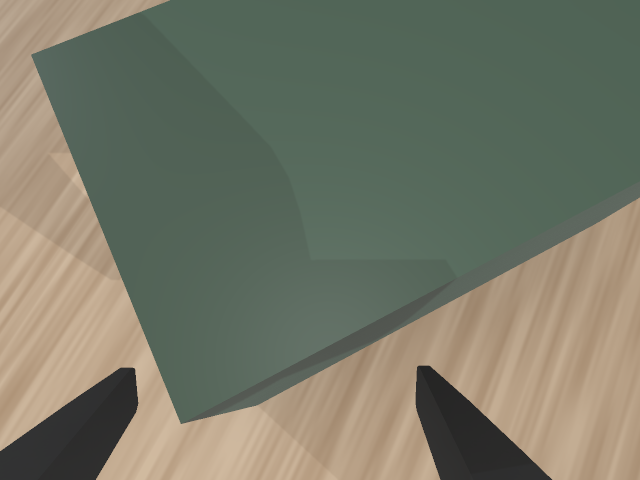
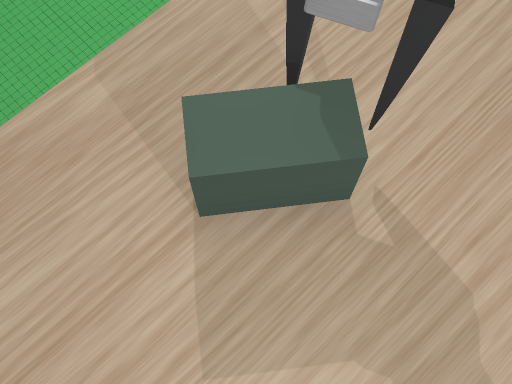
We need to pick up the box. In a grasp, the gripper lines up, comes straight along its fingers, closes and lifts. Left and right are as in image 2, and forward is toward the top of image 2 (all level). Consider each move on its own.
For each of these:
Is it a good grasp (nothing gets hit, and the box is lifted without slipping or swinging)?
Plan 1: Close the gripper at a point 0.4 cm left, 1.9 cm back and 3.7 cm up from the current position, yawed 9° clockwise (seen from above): No.
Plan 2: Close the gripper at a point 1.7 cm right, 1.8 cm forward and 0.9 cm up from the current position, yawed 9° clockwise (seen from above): No.
